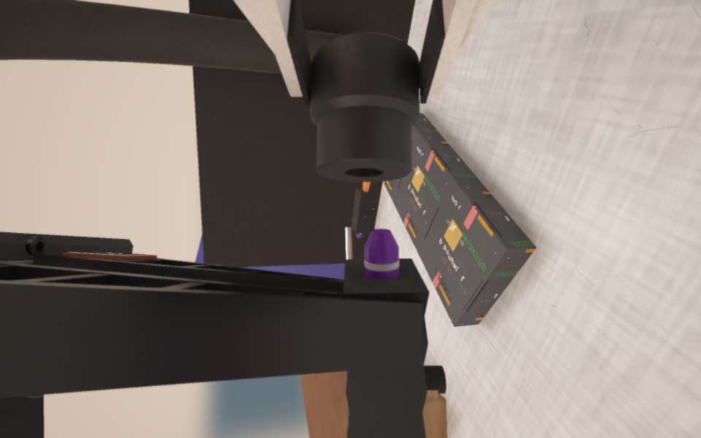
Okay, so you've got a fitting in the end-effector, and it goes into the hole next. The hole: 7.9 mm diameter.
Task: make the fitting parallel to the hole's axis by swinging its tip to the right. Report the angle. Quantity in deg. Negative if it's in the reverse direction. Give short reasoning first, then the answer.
Tip at (381,230)
30 mm back along its center line: (382,366)
If it were straight, that would be at (380,389)
The difference has a component of 2.5 px to the right
At about 4.98 px/mm, that's 2.5 / 4.98 = 0.5 mm
Its tail end leans asin(0.5 / 30) = 1° that way, so its tip points to the left
Final answer: 1
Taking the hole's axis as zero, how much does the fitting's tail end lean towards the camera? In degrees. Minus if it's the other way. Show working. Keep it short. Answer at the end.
If it were straight, the fitting would be seen about 86° from end-on
It's seen about 104° from end-on
Its tail end leans 104 - 86 = 18° further from the camera, so its tip points nearer to the camera
Final answer: -18
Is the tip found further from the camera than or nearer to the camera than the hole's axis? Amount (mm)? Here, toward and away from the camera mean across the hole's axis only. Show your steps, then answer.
Tip at (381,230), hole at (364,173)
Gap along the axis ≈ 11.6 mm
Pushed straight in, it lands at (381,173)
Its miss has a component of 0.4 px further from the camera
Scale that way ≈ 1.13 px/mm
Offset = 0.4 / 1.13 = 0.4 mm
Final answer: Further, 0.4 mm
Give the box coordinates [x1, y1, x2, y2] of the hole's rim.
[344, 168, 383, 177]
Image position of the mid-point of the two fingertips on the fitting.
(407,316)
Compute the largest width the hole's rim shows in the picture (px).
39 px
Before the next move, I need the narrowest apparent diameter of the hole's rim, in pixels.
9 px
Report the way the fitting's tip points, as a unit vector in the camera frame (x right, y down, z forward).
[-0.02, -0.98, -0.19]
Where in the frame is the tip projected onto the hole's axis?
(363,230)
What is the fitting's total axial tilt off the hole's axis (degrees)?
18°
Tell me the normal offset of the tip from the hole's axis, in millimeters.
3.6 mm
